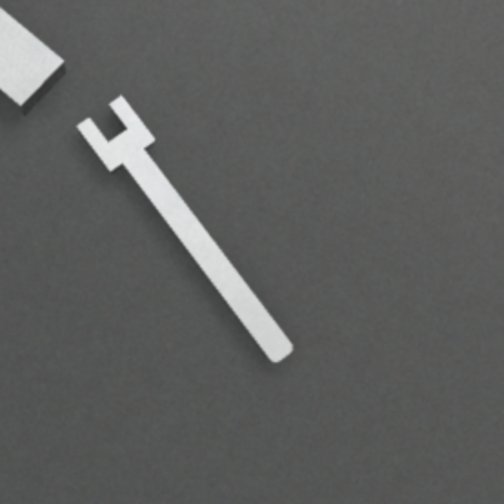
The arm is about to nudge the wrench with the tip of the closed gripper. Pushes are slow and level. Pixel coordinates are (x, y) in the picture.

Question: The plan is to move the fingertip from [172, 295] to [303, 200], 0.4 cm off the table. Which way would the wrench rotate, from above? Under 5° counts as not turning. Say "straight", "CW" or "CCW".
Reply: CCW
